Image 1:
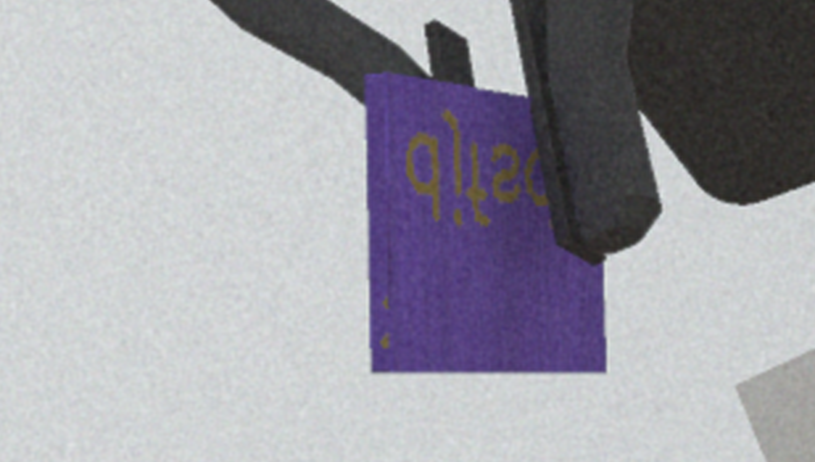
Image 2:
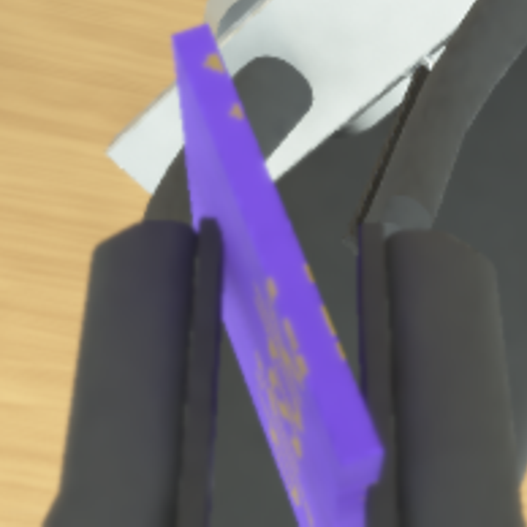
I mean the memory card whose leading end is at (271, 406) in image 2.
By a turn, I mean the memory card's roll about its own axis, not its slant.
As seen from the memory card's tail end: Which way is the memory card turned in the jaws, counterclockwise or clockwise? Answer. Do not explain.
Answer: counterclockwise

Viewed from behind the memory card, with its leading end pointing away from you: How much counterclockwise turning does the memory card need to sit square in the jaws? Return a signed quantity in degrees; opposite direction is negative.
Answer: -22

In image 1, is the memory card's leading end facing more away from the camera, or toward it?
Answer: toward

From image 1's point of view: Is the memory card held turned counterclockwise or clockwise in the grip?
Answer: clockwise
